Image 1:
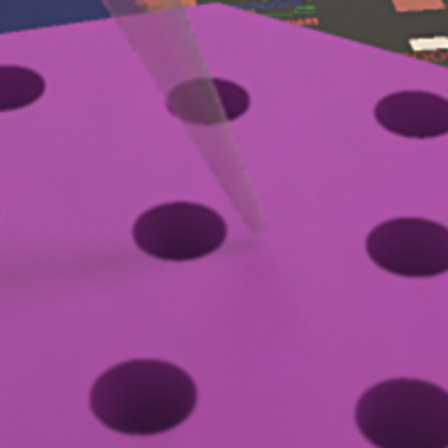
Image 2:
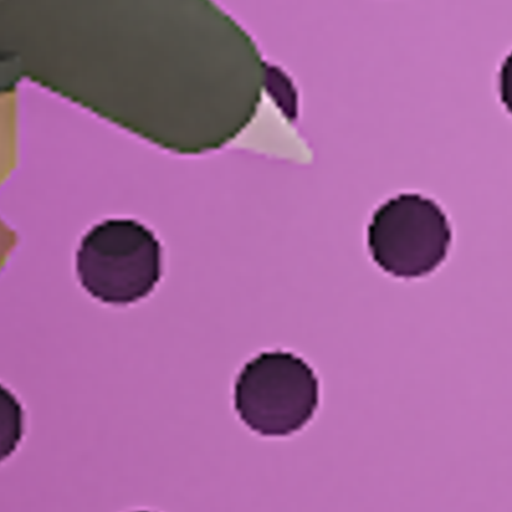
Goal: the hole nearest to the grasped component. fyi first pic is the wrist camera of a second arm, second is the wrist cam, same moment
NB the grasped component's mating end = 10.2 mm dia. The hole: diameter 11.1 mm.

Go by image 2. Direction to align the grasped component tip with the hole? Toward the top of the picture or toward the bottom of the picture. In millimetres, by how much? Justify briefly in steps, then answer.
Tip at [305, 157], hole at [256, 103]
Gap along the axis ≈ 2.2 mm
Pushed straight in, it lands at [303, 156]
Its miss has a component of 52.9 px toward the bottom of the picture
Scale that way ≈ 7.61 px/mm
Offset = 52.9 / 7.61 = 7.0 mm
Answer: Up, 7.0 mm
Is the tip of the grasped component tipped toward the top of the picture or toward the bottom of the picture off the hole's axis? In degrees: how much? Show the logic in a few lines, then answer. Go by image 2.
Tip at [305, 157]
50 mm back along its center line: [203, 88]
If it were straight, that would be at [362, 185]
The difference has a component of 96.3 px toward the top of the picture
At about 9.87 px/mm, that's 96.3 / 9.87 = 9.8 mm
Its back end leans asin(9.8 / 50) = 11° that way, so its tip points toward the bottom of the picture
Answer: Down, 11 deg
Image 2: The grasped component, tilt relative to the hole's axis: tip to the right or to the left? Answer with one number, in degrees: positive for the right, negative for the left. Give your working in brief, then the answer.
Tip at [305, 157]
50 mm back along its center line: [203, 88]
If it were straight, that would be at [362, 185]
The difference has a component of 156.1 px to the left
At about 9.82 px/mm, that's 156.1 / 9.82 = 15.9 mm
Its back end leans asin(15.9 / 50) = 19° that way, so its tip points to the right
Answer: +19
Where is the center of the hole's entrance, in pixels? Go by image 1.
[179, 230]
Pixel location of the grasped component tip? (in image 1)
[258, 227]
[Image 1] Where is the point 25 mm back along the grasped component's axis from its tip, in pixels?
[169, 50]
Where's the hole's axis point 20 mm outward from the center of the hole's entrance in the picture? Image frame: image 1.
[174, 82]
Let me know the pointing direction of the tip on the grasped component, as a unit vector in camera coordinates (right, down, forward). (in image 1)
[0.36, 0.65, 0.67]
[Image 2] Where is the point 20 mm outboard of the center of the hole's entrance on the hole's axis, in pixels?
[270, 107]
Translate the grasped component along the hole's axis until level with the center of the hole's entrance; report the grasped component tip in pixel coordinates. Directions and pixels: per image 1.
[258, 242]
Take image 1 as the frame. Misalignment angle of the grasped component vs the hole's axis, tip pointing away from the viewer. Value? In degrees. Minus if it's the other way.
+1
